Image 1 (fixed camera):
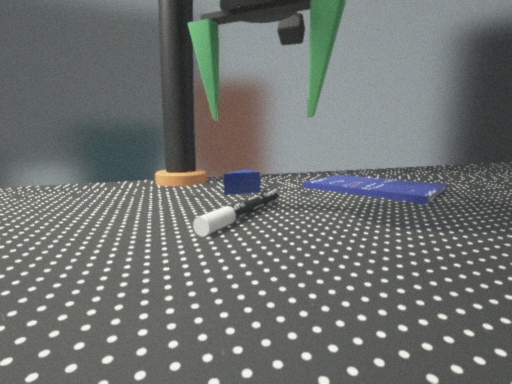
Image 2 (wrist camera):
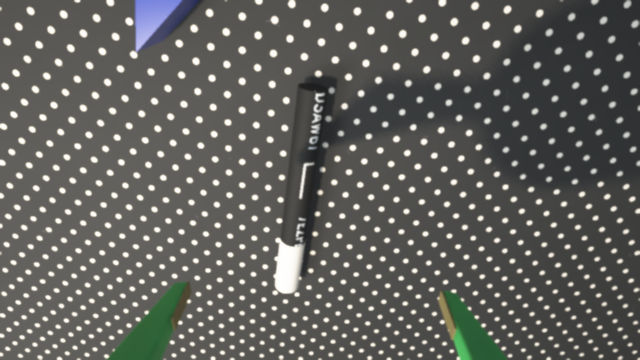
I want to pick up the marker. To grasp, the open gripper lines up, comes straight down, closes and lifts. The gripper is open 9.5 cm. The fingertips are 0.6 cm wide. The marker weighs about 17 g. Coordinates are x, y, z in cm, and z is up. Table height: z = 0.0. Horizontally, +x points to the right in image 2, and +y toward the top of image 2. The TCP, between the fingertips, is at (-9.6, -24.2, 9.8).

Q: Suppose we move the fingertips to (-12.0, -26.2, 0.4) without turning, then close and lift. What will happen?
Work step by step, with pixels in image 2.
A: Open fingertips: (205, 200) and (356, 206)
Their height above the table: 0.4 cm
Way in: clear.
The fingers overlap it by 1.2 cm from their tips.
Width at the pads: 1.6 cm
Once gripped, the pads press on it about 5° from head-on.
Weight: about 17 g
Center of mass: (298, 200), 0.5 cm horizontally from the middle of where it's gripped
The pads can hold that.
Answer: It's held firmly, and lifts cleanly.
